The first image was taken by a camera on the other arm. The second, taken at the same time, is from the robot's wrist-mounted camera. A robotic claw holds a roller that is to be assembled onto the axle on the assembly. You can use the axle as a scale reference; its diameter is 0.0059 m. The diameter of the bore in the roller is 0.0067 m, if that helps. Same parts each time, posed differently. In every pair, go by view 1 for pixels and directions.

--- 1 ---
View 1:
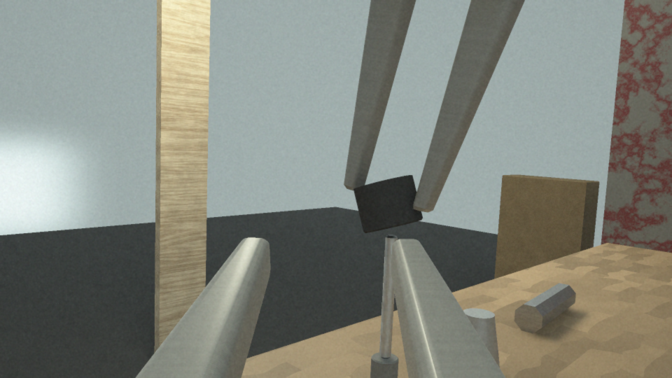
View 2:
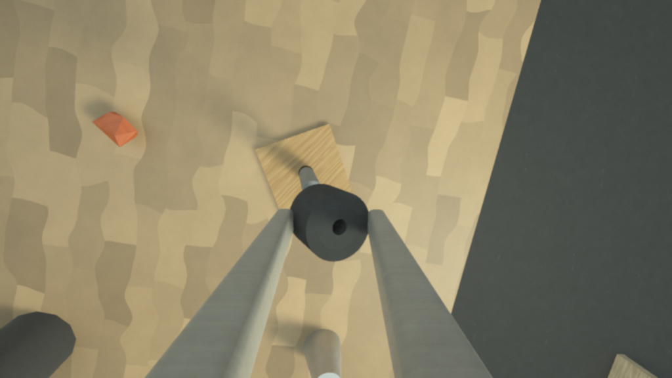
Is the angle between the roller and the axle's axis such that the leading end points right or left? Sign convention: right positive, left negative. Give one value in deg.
17
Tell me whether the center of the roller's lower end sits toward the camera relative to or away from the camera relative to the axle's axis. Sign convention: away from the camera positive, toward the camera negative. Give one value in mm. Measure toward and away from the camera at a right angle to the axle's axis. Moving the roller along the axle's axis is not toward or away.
-3.7
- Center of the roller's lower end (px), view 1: [393, 226]

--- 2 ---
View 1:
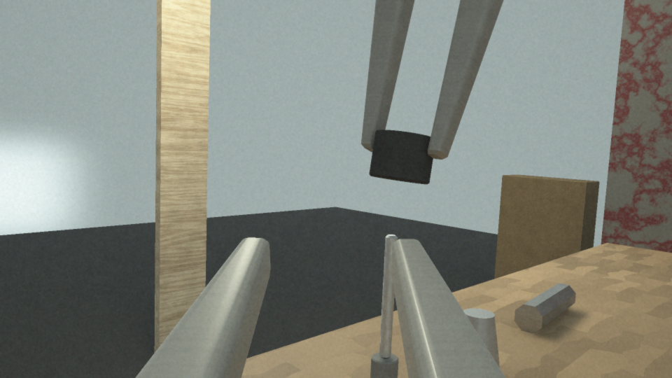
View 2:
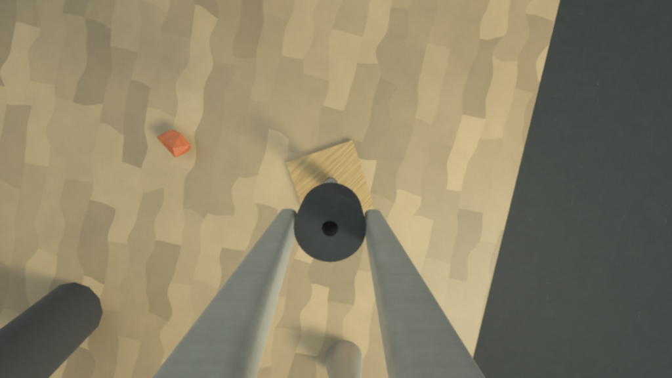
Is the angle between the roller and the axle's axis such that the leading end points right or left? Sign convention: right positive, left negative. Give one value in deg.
-5
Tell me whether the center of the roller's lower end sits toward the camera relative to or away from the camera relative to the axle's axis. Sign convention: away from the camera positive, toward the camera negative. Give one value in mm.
-0.2
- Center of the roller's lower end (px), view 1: [398, 180]

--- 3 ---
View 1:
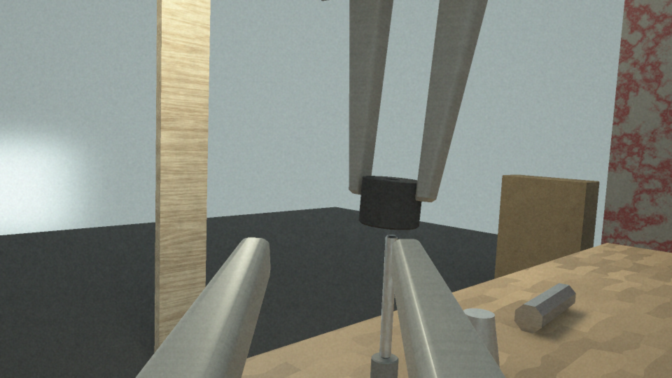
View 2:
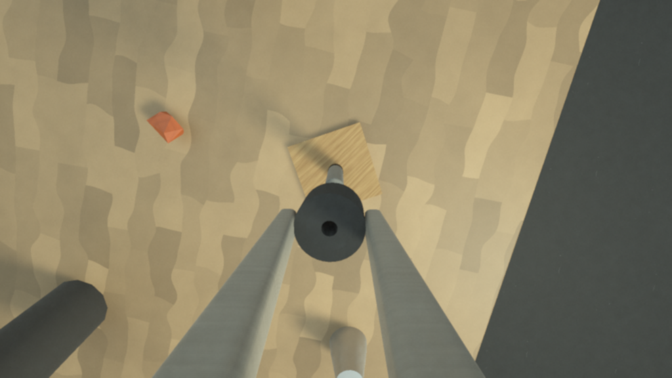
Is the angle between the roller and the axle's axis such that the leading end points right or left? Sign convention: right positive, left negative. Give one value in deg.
-2
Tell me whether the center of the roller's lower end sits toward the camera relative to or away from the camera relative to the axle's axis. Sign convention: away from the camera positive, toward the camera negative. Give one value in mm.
-2.2
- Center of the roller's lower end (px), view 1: [388, 224]

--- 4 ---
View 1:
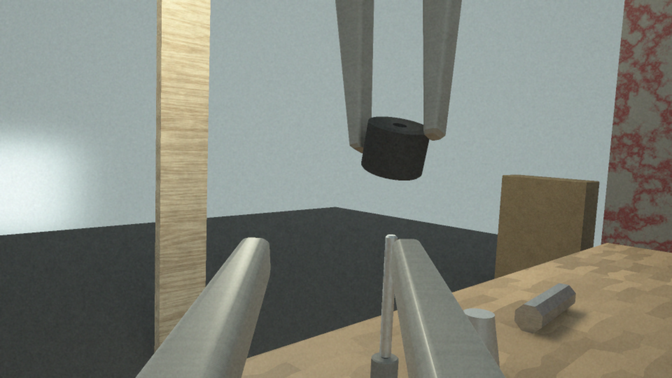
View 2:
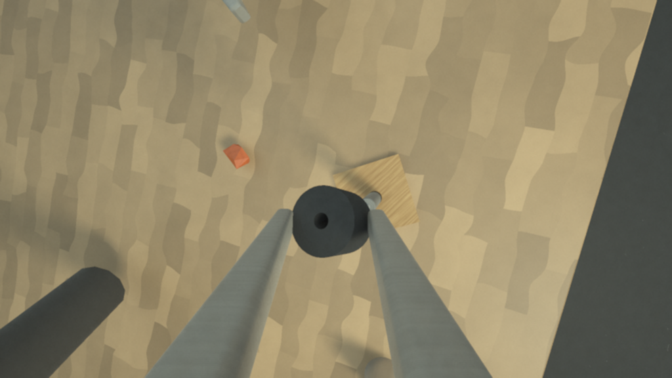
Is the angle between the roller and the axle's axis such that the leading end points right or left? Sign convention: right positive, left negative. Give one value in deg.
-7
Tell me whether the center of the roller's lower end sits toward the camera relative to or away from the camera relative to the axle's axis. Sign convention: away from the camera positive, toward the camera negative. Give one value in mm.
-4.0
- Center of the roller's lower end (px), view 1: [391, 169]

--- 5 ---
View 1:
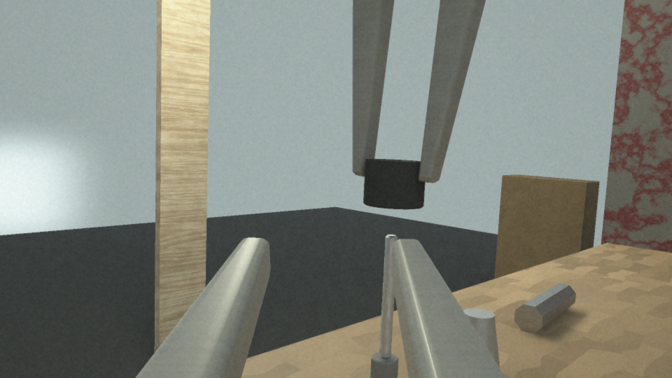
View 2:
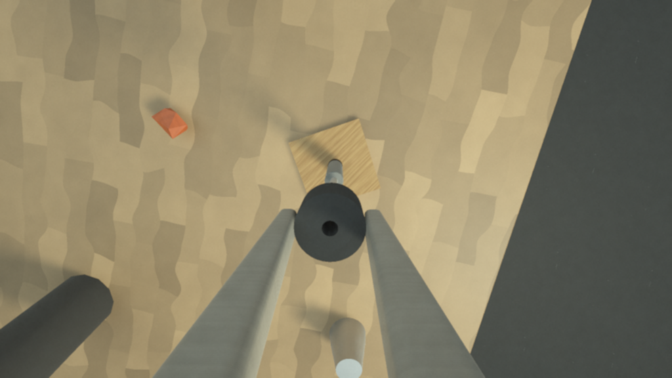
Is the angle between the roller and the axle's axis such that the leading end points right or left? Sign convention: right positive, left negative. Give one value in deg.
0
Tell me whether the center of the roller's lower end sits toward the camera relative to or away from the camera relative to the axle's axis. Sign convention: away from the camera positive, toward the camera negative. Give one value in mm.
0.0
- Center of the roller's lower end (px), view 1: [393, 205]
